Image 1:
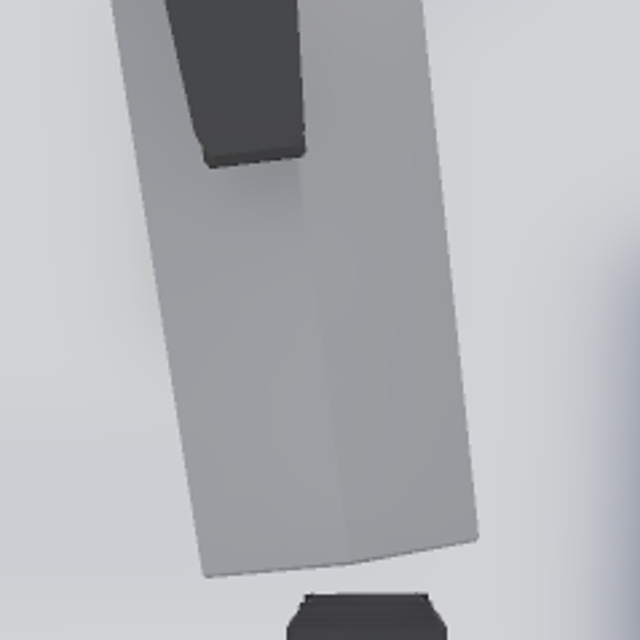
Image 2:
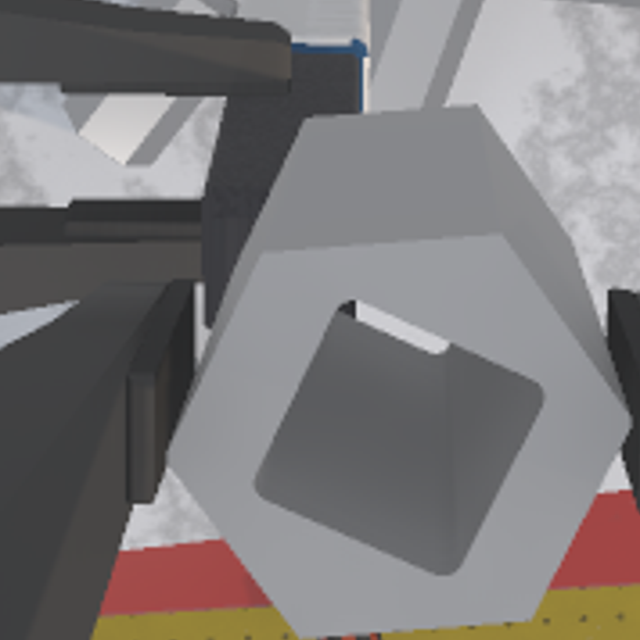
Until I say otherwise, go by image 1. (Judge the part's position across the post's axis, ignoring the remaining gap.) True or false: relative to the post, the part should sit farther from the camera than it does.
False
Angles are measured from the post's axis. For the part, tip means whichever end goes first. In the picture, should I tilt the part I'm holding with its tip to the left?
Yes
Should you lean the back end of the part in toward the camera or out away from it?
away
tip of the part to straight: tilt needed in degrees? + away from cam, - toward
-2°
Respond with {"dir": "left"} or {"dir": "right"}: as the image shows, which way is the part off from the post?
{"dir": "left"}
